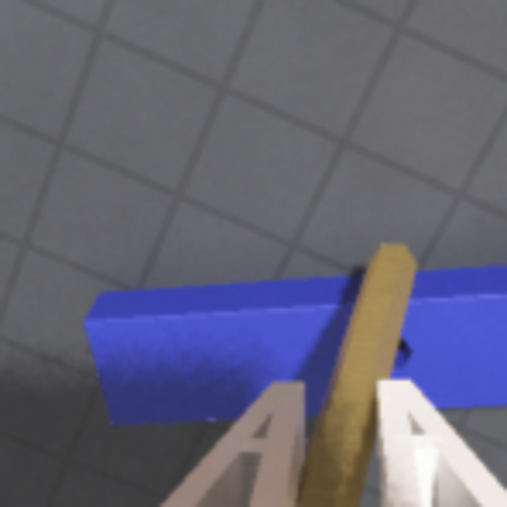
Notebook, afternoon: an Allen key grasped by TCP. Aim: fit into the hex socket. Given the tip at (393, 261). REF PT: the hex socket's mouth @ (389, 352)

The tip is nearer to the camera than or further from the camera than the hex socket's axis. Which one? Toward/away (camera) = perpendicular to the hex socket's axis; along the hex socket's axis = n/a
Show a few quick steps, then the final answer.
Tip at (393, 261), hex socket at (389, 352)
Gap along the axis ≈ 6.6 mm
Pushed straight in, it lands at (395, 244)
Its miss has a component of 108.0 px nearer to the camera
Scale that way ≈ 4.56 px/mm
Offset = 108.0 / 4.56 = 23.7 mm
So: Nearer

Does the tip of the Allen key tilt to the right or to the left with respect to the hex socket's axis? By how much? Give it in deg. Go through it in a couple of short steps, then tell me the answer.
Tip at (393, 261)
50 mm back along its center line: (342, 441)
If it were straight, that would be at (379, 442)
The difference has a component of 36.7 px to the left
At about 7.5 px/mm, that's 36.7 / 7.5 = 4.9 mm
Its tail end leans asin(4.9 / 50) = 6° that way, so its tip points to the right
So: 6 degrees right

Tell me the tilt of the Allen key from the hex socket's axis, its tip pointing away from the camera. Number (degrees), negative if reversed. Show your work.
If it were straight, the Allen key would be seen about 29° from end-on
It's seen about 30° from end-on
Its tail end leans 30 - 29 = 1° further from the camera, so its tip points nearer to the camera
So: -1
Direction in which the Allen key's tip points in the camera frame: [0.17, -0.42, 0.89]
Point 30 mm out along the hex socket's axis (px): (382, 453)
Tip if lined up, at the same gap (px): (388, 372)
